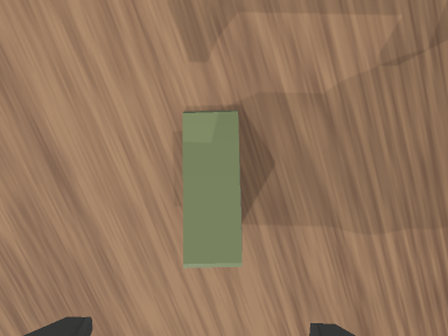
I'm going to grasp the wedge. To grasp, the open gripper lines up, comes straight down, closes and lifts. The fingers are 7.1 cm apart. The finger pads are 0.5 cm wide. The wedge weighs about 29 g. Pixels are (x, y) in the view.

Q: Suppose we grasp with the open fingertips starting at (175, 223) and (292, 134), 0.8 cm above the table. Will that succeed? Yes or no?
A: Yes
